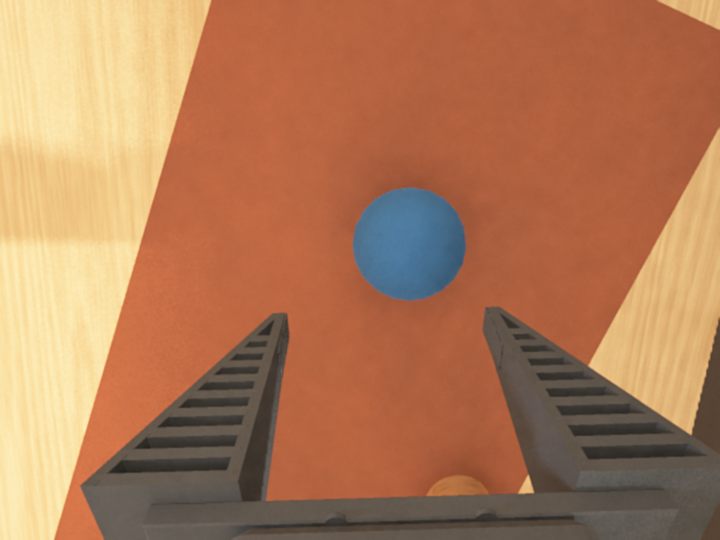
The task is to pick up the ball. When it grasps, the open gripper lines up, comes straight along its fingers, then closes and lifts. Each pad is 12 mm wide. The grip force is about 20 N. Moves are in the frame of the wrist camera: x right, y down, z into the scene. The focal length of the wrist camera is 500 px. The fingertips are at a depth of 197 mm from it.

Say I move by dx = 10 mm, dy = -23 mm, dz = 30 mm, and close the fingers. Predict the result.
It's held firmly, and lifts cleanly.
